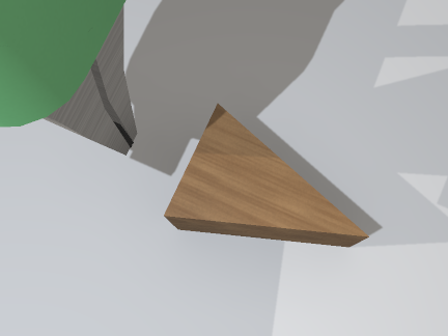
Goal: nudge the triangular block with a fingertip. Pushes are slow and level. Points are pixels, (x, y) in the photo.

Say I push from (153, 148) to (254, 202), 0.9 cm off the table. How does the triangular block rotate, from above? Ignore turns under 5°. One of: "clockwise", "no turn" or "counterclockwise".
no turn

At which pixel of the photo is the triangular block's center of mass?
(249, 194)

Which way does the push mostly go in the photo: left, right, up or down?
right
